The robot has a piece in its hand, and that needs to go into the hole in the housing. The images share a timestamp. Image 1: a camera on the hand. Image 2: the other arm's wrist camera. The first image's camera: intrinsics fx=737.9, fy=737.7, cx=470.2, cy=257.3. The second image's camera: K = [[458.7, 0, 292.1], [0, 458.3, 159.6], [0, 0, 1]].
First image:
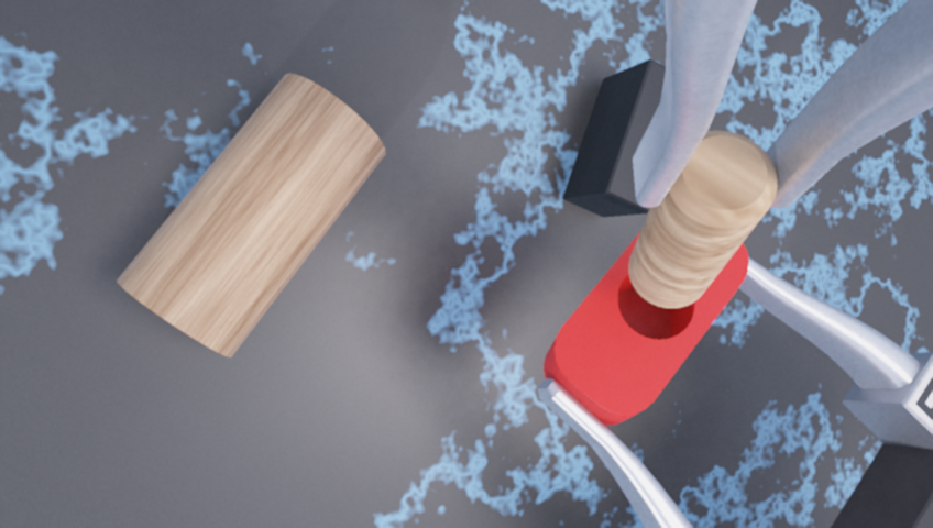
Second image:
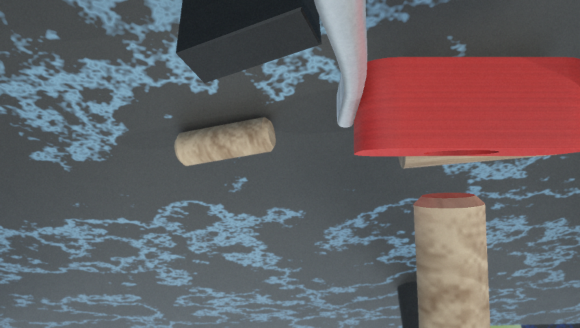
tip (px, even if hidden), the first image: (667, 272)
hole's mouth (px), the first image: (656, 301)
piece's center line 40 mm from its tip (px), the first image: (714, 189)
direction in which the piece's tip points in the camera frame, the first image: [0.07, 0.34, 0.94]
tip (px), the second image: (448, 195)
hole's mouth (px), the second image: (460, 152)
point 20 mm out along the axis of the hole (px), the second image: (462, 238)
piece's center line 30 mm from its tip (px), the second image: (453, 320)
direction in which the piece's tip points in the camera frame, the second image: [-0.05, -1.00, -0.02]
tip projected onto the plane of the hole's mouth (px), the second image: (447, 153)
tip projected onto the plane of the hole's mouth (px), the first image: (654, 287)
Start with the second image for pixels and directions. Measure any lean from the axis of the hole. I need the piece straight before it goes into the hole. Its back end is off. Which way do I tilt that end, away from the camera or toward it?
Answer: Toward the camera.
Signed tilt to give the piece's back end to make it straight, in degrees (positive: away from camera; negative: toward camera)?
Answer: -5°
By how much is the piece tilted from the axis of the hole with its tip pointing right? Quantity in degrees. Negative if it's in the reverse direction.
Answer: -1
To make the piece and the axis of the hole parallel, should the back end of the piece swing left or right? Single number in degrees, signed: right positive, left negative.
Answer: -1
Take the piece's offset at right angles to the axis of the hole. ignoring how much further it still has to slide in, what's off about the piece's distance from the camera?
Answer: it's too far
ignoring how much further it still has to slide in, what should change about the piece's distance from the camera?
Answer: make it closer
